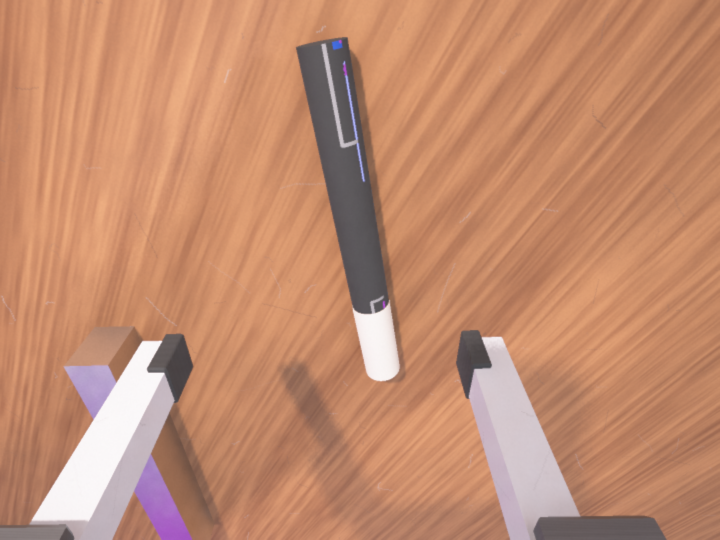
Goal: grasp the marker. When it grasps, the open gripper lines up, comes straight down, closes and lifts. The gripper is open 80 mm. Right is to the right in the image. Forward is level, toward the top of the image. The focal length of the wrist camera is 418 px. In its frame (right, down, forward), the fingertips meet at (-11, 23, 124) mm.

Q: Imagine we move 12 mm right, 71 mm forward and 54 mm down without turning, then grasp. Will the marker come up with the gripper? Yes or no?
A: Yes

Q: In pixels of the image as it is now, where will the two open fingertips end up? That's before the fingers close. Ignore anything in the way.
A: (233, 61) and (487, 60)
